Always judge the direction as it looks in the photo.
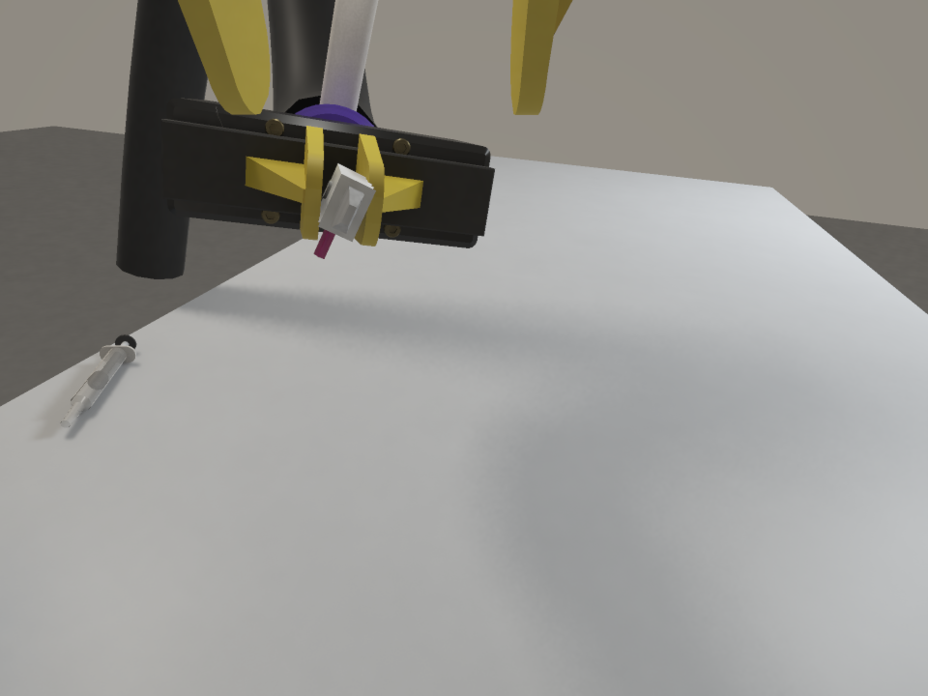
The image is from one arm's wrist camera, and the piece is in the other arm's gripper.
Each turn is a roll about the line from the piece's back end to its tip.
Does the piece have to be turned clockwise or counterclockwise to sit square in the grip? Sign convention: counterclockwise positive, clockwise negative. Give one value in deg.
19
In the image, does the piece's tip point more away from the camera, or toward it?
toward
